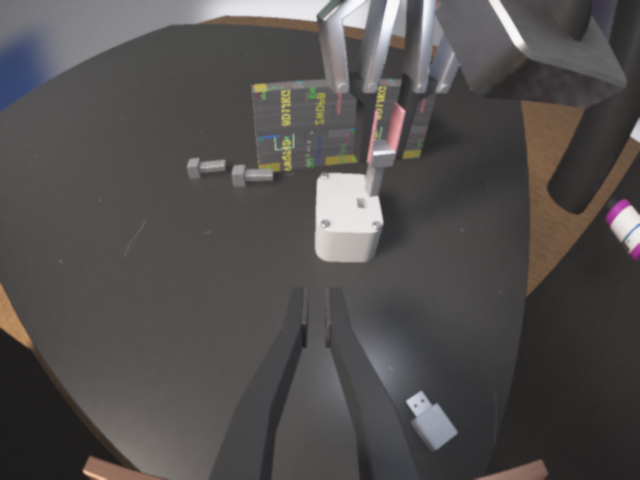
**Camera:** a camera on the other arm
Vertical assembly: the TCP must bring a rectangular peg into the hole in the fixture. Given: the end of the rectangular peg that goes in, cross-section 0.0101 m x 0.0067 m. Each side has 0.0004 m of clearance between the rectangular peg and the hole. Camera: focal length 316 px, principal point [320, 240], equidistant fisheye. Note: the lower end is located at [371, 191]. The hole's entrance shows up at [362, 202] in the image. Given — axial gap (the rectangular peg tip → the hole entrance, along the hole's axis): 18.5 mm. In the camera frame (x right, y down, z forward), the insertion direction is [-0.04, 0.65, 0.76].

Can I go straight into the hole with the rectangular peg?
Not yet. Turn the rectangular peg 14.4° clockwise, as seen from its back end. Move the rectangular peg 4.6 mm to the left and 7.9 mm further from the camera. Then push it straight in.

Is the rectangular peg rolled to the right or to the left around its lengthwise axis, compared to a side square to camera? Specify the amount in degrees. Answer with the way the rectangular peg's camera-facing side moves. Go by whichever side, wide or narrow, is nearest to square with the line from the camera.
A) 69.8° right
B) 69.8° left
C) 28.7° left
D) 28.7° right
D

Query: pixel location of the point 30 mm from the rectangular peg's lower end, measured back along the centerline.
[378, 155]

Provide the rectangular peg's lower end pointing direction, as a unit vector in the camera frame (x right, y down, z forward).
[-0.04, 0.64, 0.77]

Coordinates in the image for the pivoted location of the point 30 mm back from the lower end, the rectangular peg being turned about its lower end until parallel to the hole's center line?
[378, 154]

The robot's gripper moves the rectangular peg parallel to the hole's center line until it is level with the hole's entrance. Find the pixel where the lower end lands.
[367, 211]
